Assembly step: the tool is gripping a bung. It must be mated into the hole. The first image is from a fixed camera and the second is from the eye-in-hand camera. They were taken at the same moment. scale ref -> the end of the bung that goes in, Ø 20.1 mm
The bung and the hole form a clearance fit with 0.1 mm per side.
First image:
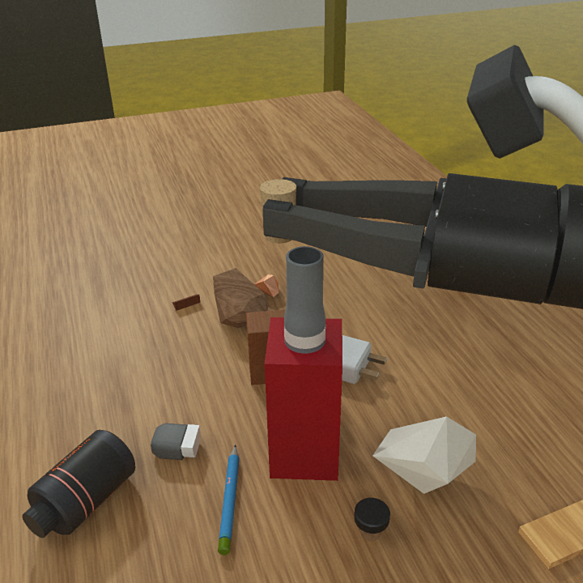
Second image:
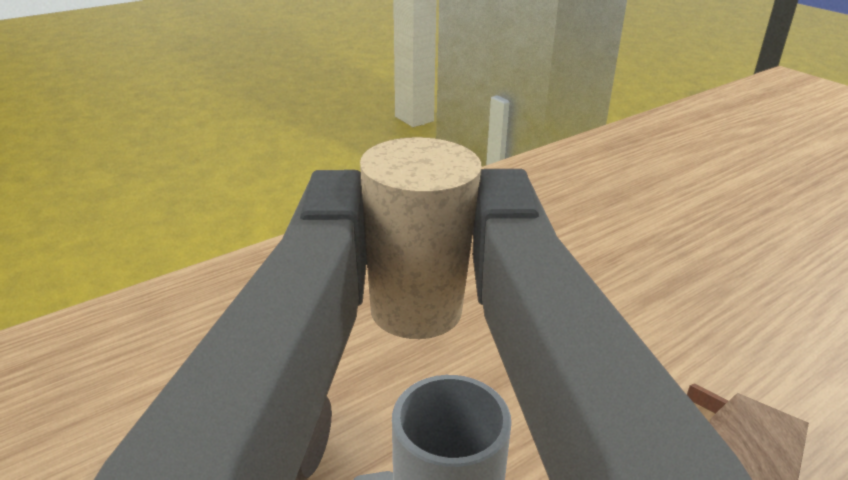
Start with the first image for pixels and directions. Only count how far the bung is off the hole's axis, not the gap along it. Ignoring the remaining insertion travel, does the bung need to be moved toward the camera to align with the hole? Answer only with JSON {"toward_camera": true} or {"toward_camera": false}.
{"toward_camera": false}

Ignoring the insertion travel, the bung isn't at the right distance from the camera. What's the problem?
It's too close to the camera.

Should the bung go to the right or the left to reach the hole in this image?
The right
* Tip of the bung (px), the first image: (279, 236)
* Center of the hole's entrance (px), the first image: (304, 255)
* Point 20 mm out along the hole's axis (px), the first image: (304, 227)
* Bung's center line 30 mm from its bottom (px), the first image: (278, 191)
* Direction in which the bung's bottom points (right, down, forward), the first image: [0.02, 0.84, 0.55]
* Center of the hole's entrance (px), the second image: (451, 415)
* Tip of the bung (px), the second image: (416, 309)
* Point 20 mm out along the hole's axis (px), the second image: (455, 339)
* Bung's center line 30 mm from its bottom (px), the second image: (420, 176)
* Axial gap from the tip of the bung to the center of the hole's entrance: 16 mm
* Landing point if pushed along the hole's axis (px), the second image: (416, 366)
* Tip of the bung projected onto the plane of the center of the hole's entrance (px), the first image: (280, 258)
